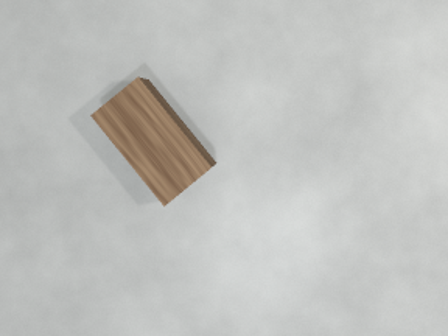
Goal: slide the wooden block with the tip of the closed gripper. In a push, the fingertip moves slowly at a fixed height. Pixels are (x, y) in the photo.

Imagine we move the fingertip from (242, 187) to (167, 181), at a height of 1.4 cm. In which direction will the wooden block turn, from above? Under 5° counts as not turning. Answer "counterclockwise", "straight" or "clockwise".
clockwise
